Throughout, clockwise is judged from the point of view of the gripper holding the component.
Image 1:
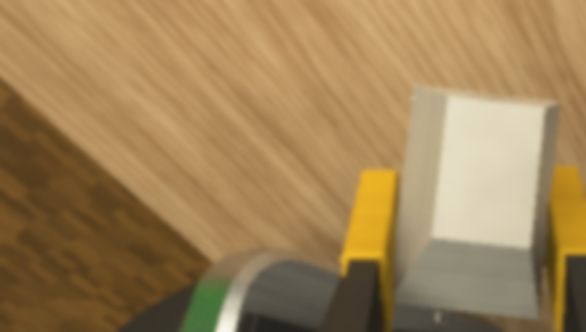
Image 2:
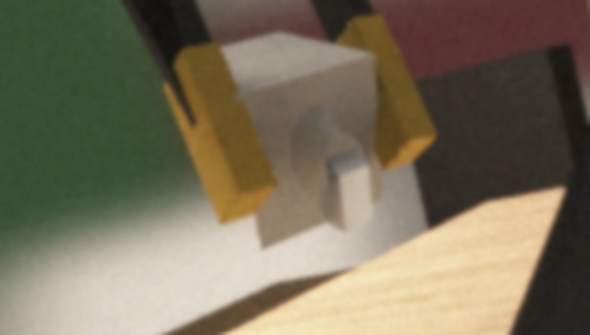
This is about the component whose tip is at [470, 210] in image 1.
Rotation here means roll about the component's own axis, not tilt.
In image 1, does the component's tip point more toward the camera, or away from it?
Away

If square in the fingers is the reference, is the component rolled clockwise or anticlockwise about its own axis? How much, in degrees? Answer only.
Clockwise, 7°

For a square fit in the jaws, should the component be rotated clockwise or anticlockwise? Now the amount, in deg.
Anticlockwise, 7°
